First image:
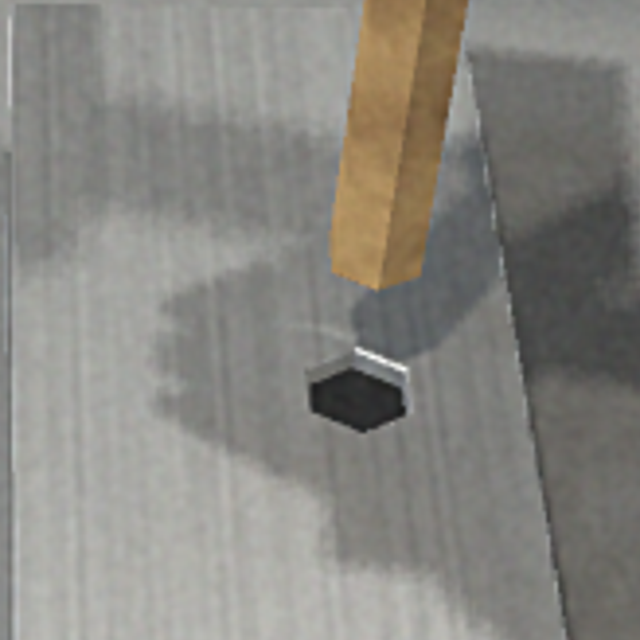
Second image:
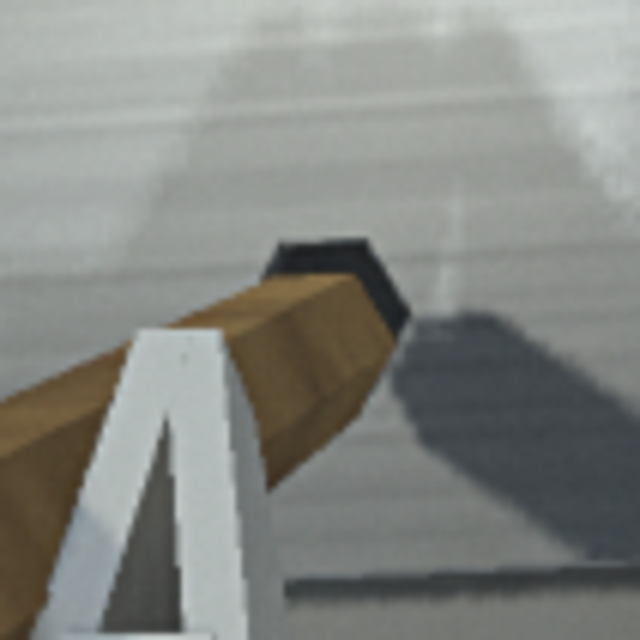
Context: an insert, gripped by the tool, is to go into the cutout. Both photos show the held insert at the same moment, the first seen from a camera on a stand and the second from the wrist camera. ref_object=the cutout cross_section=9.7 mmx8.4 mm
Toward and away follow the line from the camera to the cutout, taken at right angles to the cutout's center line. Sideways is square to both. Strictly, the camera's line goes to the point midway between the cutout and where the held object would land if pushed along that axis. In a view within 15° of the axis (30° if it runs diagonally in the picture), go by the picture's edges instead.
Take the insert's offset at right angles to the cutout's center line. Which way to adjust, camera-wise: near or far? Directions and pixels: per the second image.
Far.

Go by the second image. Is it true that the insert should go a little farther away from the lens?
Yes

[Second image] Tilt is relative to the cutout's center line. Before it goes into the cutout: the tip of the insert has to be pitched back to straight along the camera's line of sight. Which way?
Toward the lens

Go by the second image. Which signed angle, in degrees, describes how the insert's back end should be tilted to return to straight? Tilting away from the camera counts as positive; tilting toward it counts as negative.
+5°

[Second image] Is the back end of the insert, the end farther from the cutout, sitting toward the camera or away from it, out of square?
Toward the camera

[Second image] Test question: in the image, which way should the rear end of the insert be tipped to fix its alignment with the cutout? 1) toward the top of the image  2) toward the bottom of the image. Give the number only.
1

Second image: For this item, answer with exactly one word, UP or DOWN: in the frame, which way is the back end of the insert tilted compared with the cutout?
DOWN

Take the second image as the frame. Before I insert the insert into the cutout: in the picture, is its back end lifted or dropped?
Dropped
